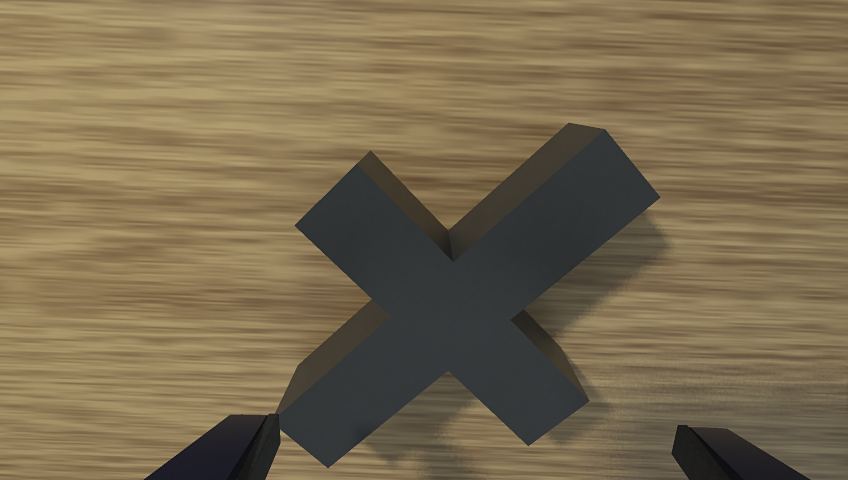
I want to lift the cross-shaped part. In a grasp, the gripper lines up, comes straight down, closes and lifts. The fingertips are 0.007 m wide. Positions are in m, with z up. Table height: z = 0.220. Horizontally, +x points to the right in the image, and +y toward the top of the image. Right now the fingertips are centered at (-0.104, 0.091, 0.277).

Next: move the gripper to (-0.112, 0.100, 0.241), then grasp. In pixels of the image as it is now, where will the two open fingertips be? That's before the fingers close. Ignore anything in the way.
(289, 305) and (579, 314)

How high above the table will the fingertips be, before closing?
0.021 m

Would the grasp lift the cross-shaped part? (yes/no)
yes
